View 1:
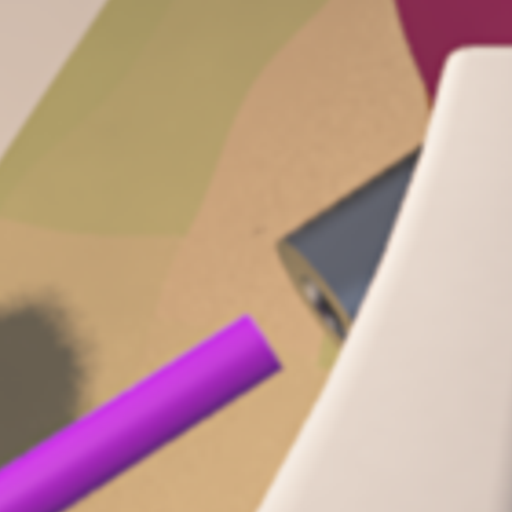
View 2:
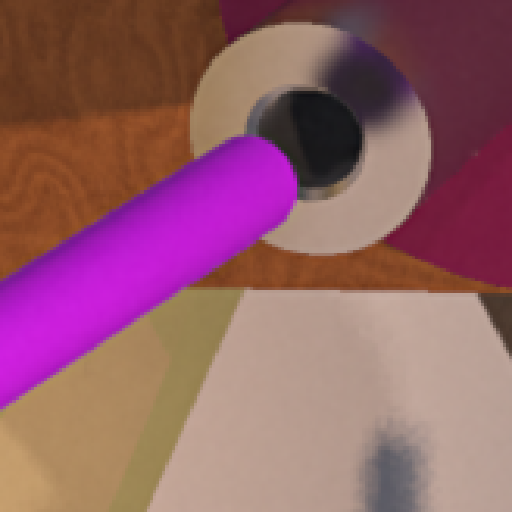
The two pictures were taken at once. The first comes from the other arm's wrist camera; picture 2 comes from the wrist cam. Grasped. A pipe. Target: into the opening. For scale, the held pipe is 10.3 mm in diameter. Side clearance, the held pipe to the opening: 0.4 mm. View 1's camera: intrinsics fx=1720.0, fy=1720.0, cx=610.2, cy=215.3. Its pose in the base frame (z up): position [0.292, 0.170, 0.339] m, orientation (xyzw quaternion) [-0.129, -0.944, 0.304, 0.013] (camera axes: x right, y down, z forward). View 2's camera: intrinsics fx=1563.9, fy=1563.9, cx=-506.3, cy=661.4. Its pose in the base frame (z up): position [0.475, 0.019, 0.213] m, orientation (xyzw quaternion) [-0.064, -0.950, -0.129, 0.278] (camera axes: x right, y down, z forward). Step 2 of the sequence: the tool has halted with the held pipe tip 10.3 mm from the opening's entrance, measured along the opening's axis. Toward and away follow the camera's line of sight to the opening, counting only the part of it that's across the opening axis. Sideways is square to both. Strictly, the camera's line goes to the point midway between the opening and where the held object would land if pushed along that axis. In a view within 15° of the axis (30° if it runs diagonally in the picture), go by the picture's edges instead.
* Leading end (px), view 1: (265, 341)
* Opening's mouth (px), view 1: (324, 307)
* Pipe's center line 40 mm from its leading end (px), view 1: (32, 491)
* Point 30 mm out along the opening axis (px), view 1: (159, 421)
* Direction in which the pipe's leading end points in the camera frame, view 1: [0.81, -0.53, 0.25]
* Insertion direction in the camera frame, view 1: [0.76, -0.55, 0.34]
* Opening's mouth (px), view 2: (303, 143)
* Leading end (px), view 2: (249, 184)
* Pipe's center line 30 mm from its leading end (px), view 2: (48, 314)
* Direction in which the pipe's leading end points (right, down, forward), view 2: [0.80, -0.51, 0.33]
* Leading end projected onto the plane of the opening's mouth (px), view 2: (306, 136)
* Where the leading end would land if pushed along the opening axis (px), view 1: (320, 303)
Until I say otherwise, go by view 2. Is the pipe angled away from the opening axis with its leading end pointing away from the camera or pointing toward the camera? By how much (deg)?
0°
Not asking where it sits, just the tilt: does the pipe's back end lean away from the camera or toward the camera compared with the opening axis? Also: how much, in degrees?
0°
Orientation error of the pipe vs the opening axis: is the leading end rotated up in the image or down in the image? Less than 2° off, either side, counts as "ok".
Down
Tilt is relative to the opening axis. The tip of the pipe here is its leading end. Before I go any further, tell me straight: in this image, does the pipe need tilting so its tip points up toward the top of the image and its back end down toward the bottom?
Yes
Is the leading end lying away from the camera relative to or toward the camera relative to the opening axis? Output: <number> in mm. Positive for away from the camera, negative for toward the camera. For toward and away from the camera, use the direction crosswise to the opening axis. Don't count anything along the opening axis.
-0.8
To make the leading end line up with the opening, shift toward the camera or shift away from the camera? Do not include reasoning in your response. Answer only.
Away
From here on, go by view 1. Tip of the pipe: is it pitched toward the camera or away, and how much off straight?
Toward, 5°
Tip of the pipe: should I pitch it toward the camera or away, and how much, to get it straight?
Away, 5°
